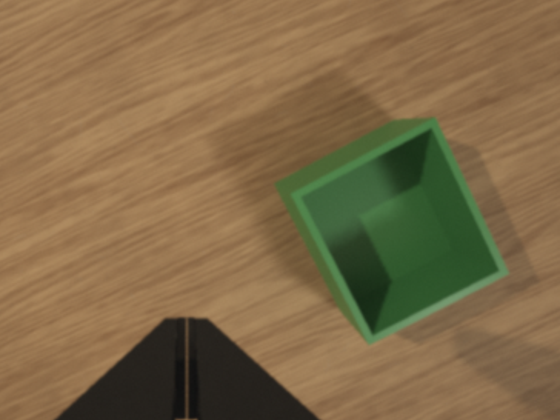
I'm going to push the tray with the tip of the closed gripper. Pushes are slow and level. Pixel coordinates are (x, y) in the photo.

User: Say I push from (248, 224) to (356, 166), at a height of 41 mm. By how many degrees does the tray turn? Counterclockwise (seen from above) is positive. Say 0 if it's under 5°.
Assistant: -34
